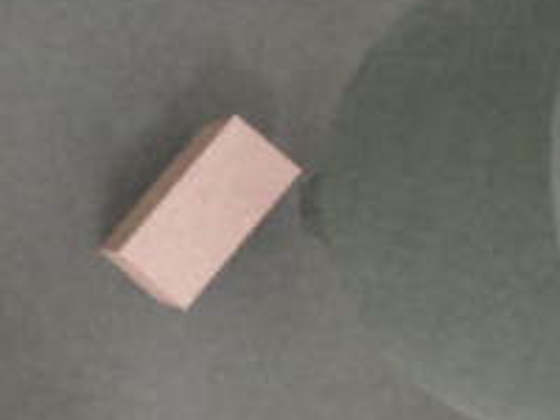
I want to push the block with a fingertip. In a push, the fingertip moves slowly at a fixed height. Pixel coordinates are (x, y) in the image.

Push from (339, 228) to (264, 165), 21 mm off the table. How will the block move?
It slides, and turns counterclockwise by about 25° (seen from above).
